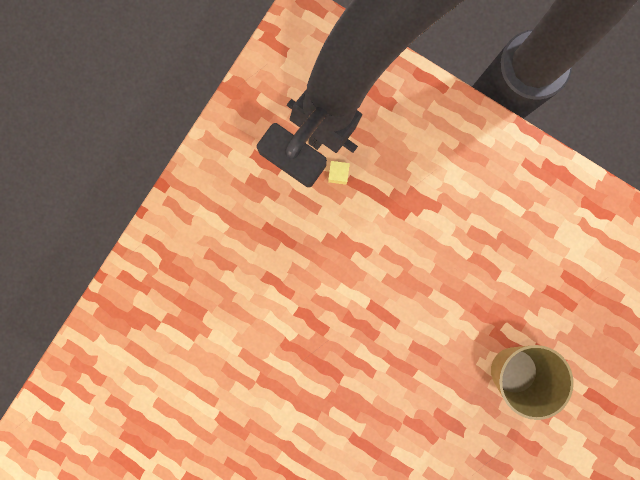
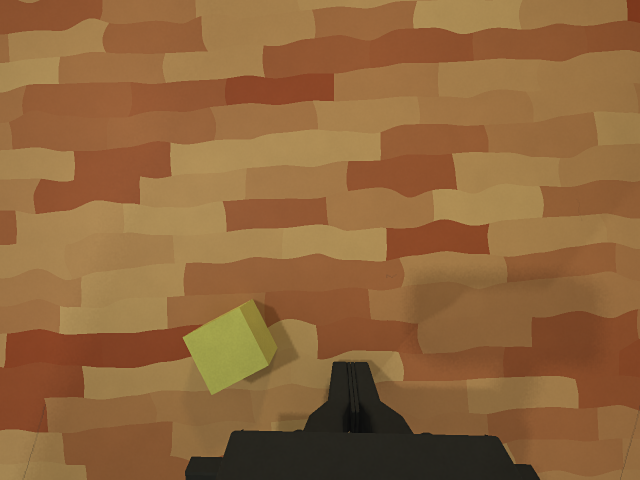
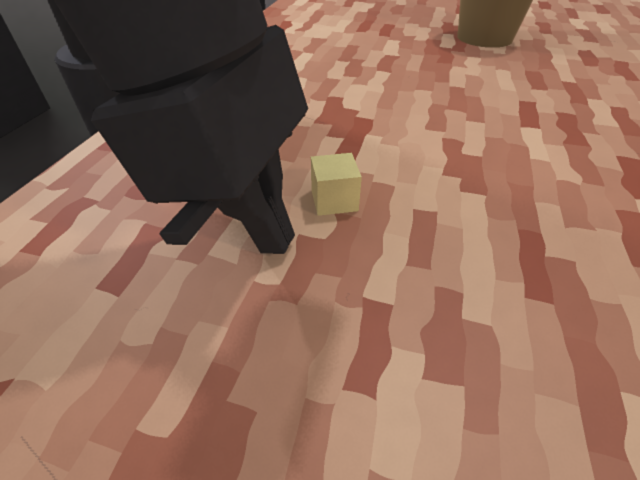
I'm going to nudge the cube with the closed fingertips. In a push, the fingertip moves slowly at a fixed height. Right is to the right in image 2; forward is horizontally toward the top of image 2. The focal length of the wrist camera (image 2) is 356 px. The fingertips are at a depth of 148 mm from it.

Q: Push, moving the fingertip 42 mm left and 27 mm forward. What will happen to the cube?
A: It slides, and turns counterclockwise by about 45° (seen from above).
